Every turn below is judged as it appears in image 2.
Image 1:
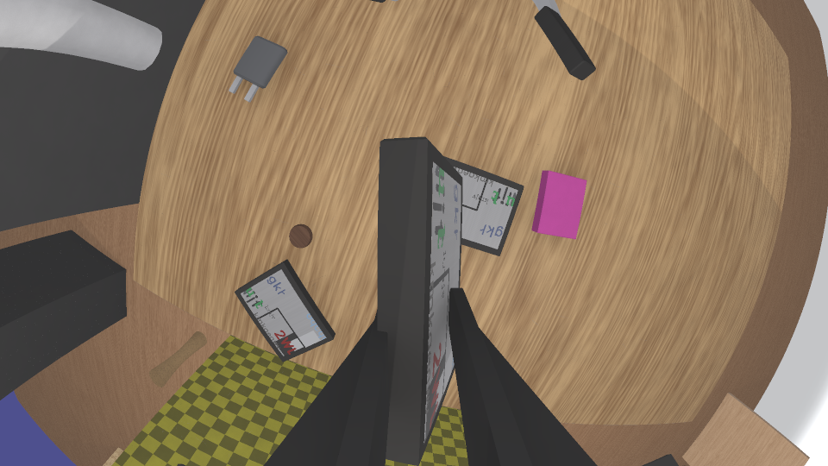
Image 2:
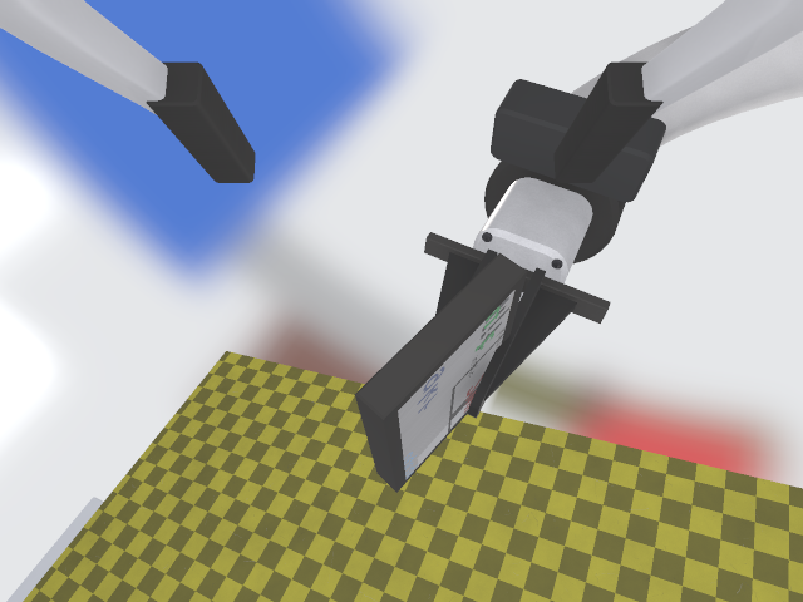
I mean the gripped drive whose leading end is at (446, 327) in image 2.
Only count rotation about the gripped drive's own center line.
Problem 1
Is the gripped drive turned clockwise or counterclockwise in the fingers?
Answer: clockwise
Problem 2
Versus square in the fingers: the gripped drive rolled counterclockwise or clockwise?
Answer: clockwise
